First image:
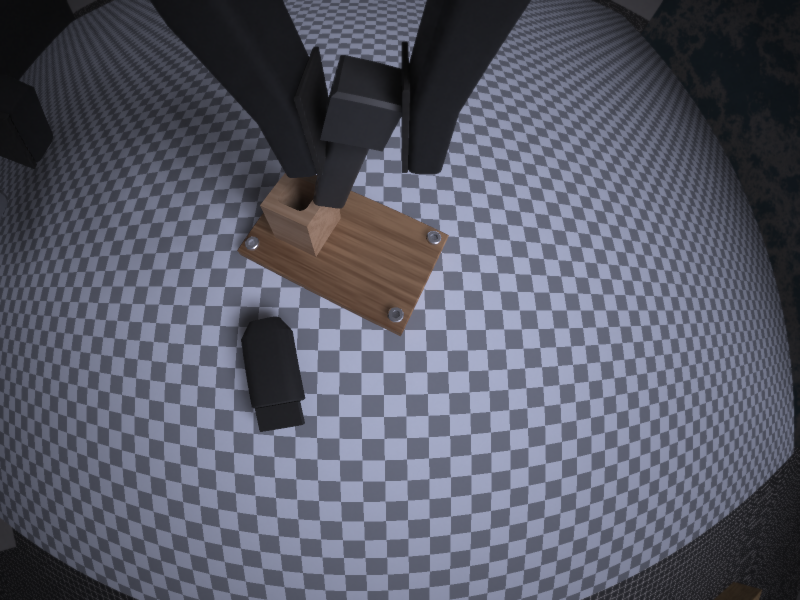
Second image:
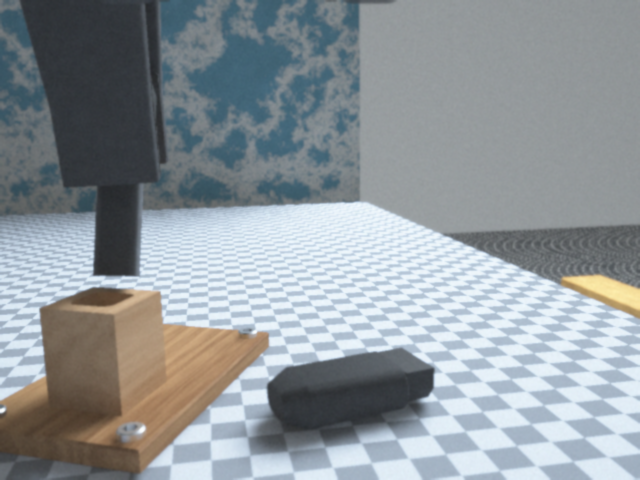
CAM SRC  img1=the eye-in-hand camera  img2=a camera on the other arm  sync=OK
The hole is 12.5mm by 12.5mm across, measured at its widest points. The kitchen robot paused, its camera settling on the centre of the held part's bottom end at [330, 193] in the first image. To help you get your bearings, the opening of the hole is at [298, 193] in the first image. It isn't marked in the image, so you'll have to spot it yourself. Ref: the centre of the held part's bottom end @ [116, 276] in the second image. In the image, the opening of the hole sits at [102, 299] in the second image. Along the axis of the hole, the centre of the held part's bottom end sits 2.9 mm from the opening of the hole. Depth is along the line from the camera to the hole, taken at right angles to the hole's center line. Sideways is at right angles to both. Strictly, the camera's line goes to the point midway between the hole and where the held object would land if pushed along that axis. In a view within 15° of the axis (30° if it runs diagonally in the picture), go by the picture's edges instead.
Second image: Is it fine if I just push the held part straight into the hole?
Not yet. Tilt the held part's top 7° left and 13° to the near side, pivoting on its tip. Roll it 25° clockwise, as seen from its top. Shift the held part 3.9 mm left and 11.6 mm to the near side. Then guide it straight in.
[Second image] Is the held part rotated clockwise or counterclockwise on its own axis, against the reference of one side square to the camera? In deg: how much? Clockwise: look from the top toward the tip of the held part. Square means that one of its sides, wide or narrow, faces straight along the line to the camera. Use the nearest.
Clockwise, 9°
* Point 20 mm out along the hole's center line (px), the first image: [289, 158]
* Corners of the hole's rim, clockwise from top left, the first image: [294, 176], [321, 187], [303, 213], [275, 200]
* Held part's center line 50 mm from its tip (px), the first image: [367, 89]
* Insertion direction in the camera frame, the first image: [-0.11, 0.29, 0.95]
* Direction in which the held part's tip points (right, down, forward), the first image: [-0.34, 0.21, 0.92]
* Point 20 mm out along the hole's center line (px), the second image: [96, 220]
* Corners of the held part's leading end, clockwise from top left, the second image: [91, 275], [135, 276], [140, 277], [99, 276]
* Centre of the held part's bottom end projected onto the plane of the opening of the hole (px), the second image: [117, 286]
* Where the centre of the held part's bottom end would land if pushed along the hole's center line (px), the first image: [330, 198]
